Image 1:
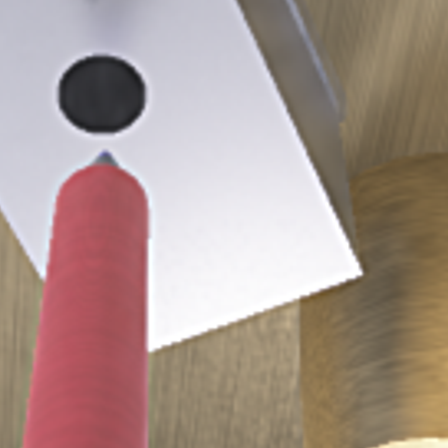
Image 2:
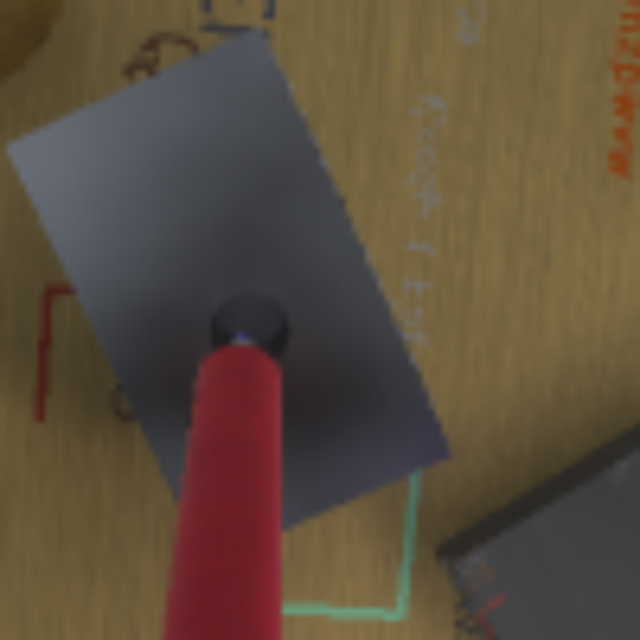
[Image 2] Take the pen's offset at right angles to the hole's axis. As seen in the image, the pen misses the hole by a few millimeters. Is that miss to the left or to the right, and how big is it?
To the left, 1 mm

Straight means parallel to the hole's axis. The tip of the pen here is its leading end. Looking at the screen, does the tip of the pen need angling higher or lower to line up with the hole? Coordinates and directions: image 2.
Lower

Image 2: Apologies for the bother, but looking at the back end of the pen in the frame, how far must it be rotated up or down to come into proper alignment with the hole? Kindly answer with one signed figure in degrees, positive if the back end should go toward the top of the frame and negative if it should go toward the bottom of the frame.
+12°
